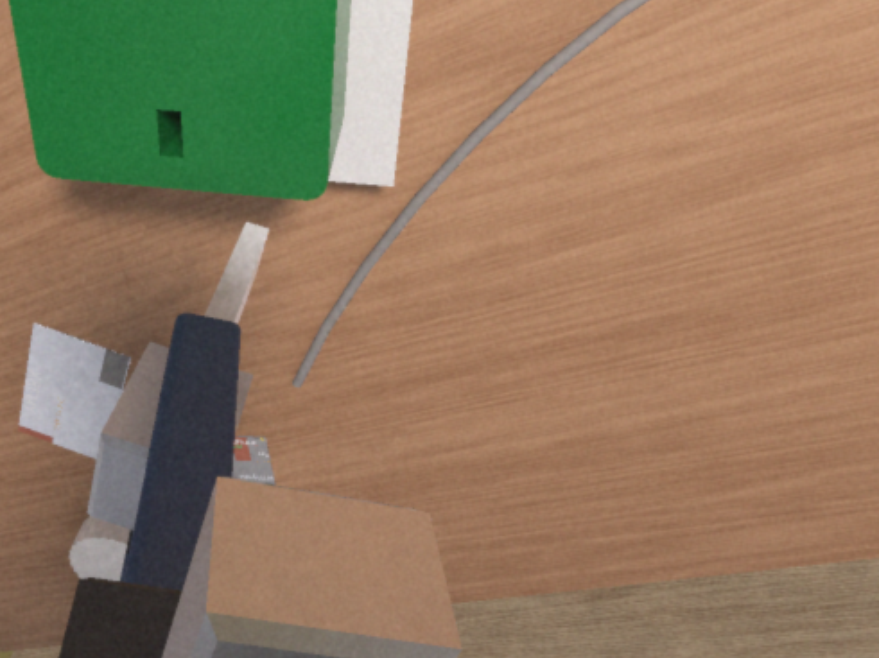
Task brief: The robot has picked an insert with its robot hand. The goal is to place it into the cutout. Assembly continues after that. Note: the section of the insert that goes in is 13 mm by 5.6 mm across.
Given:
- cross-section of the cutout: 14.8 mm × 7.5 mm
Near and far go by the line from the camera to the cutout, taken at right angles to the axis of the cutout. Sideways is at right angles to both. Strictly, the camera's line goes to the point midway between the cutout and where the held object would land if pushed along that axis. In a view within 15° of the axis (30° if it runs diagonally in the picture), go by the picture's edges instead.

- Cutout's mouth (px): (170,133)
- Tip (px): (251,247)
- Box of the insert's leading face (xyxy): [234, 221, 269, 273]
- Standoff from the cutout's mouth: 45.0 mm
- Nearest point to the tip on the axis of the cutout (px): (112,202)
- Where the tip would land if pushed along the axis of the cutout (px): (282,170)
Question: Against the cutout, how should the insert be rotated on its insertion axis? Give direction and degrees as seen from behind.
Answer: Anticlockwise 14°
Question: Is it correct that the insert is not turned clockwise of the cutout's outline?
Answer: No
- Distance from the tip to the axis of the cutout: 35.2 mm
